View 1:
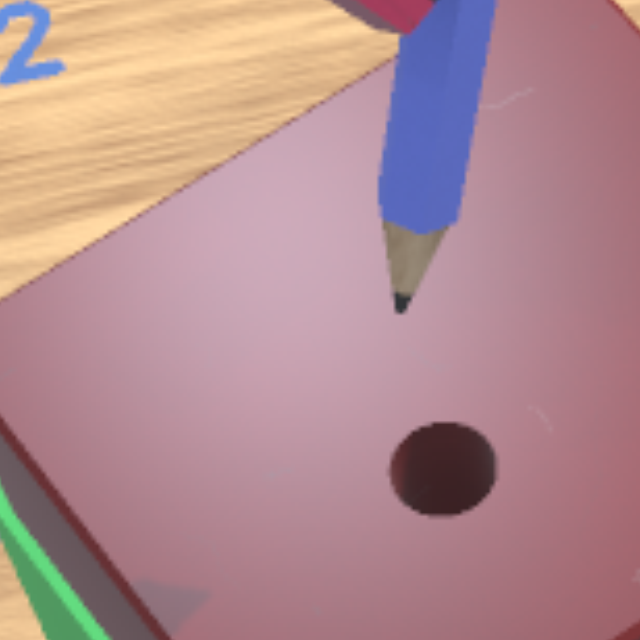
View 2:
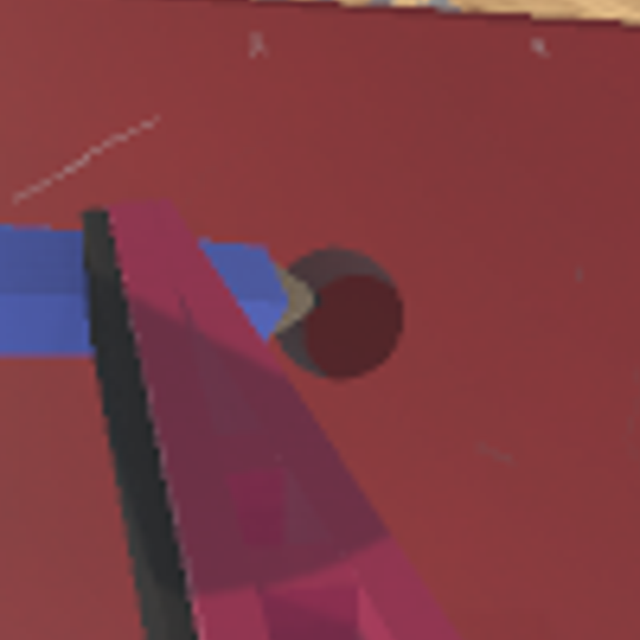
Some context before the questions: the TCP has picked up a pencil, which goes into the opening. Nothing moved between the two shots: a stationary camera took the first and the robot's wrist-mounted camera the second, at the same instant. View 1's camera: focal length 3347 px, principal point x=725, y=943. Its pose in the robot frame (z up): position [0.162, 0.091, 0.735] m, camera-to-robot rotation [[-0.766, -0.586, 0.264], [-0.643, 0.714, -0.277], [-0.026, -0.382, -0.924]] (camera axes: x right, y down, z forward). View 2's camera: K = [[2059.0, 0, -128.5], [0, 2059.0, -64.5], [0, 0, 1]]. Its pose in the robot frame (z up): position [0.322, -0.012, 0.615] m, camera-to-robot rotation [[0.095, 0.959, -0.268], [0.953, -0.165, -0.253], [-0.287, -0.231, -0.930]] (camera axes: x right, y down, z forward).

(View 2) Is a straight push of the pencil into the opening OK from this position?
No. Swing the pencil's rear end 20° right and 2° up in the image, pivoting on its leading end. Then guide it straight in.
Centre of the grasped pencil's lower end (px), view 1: x=400, y=311
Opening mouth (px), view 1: x=443, y=469
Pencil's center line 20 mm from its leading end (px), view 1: x=426, y=149
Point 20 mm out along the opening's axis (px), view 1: x=422, y=367
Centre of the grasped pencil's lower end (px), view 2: x=316, y=300
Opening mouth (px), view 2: x=336, y=313
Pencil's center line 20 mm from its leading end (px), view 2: x=188, y=295
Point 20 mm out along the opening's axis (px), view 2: x=317, y=298
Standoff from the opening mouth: 30.0 mm
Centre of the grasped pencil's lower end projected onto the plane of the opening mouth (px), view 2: x=346, y=322
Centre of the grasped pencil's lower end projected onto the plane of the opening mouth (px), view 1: x=432, y=468
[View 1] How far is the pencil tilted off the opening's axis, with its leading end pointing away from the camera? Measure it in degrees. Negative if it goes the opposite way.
-13
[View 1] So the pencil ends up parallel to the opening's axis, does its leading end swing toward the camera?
No
